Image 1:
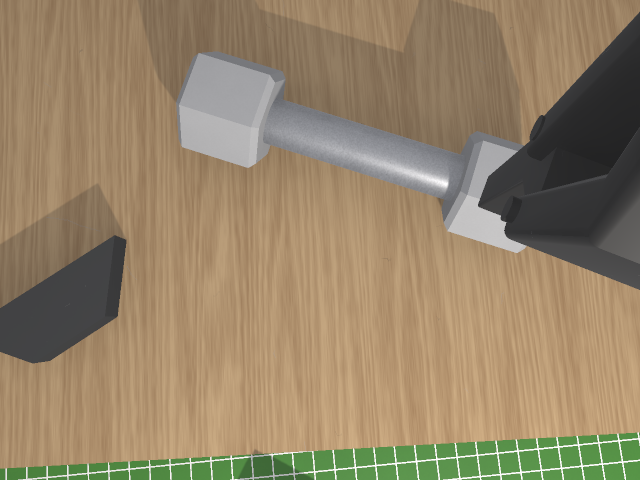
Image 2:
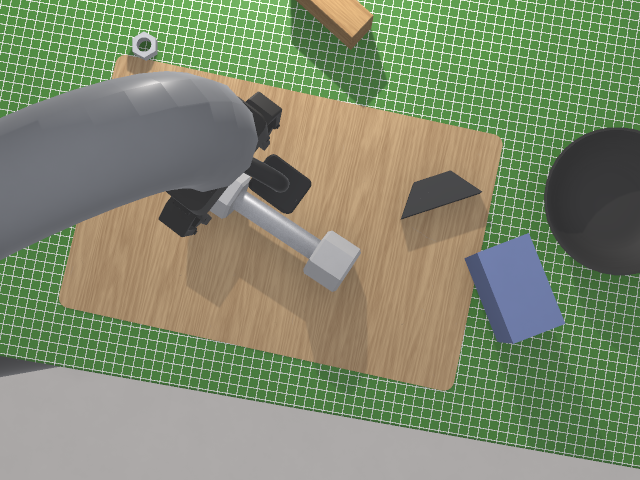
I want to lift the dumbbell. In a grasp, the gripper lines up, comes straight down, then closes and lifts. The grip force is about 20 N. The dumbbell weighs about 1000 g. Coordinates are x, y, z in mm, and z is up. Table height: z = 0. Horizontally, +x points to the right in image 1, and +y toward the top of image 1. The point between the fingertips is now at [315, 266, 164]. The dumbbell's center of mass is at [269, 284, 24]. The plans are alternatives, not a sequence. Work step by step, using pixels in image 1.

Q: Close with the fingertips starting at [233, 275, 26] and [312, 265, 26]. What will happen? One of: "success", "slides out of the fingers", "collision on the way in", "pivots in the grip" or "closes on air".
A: Open fingertips: [293, 166] and [448, 184]
Their height above the table: 26 mm
Way in: a finger hits the dumbbell at [475, 197].
Answer: collision on the way in

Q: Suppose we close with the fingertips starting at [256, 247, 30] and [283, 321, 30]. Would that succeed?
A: Open fingertips: [337, 218] and [391, 75]
Their height above the table: 30 mm
Way in: clear.
The fingers overlap it by 5 mm from their tips.
They meet a corner or a slope.
That's too steep for friction to hold.
Answer: No.
